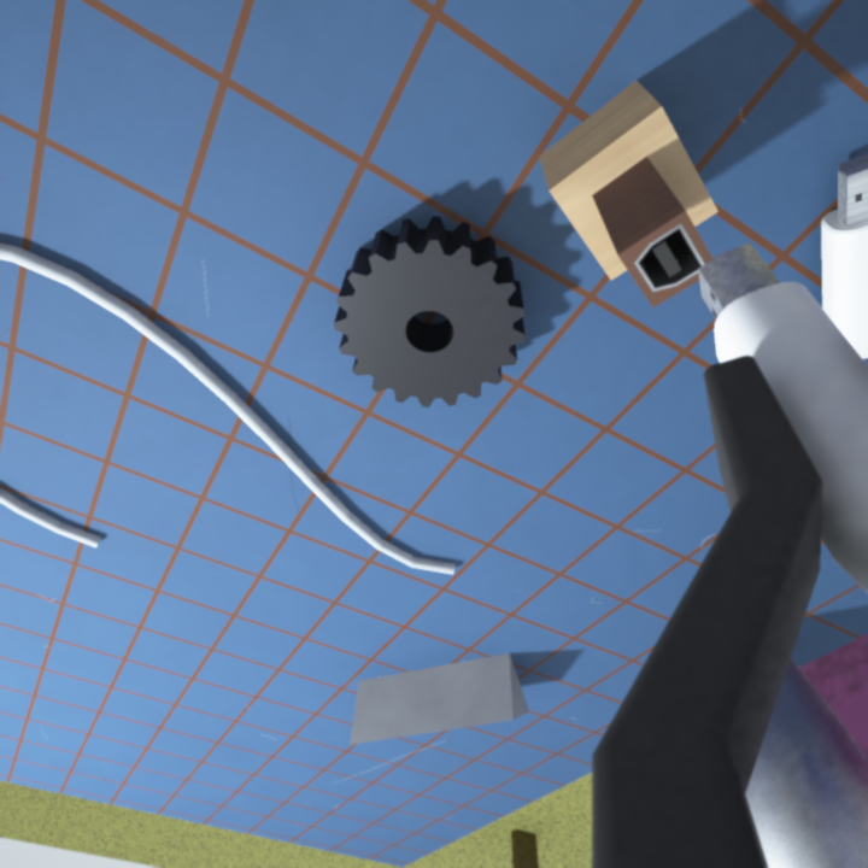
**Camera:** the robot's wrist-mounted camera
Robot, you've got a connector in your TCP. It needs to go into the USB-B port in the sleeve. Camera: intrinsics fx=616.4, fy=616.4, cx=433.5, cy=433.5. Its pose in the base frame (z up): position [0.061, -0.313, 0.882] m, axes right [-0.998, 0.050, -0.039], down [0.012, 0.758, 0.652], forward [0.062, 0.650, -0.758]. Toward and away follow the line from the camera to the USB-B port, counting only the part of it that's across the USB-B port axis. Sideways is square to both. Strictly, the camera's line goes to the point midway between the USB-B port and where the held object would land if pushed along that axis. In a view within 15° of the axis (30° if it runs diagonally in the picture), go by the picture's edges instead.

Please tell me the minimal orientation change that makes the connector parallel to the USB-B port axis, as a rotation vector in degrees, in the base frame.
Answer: [9, 7, 0]
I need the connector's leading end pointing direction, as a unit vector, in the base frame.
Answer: [0.12, -0.16, -0.98]
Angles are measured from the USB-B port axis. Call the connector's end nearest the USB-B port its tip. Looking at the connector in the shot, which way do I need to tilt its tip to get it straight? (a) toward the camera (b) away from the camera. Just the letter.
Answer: b
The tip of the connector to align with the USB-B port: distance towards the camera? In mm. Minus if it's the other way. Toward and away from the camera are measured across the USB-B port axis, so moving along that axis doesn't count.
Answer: 0
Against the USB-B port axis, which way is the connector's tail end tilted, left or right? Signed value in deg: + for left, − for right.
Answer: 0.1
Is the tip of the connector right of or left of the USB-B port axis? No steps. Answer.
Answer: Right
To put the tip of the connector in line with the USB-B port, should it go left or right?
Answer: Left
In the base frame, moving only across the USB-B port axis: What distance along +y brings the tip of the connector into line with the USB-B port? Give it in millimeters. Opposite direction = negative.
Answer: 4
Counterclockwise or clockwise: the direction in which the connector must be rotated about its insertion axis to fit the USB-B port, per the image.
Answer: counterclockwise
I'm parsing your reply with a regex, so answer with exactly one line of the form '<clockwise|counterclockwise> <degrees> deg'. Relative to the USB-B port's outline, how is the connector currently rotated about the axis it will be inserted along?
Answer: clockwise 15.8 deg
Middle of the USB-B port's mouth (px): (668, 262)
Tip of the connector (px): (724, 272)
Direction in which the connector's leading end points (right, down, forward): [-0.09, -0.76, 0.65]
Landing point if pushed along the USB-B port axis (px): (701, 239)
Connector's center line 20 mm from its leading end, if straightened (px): (775, 345)
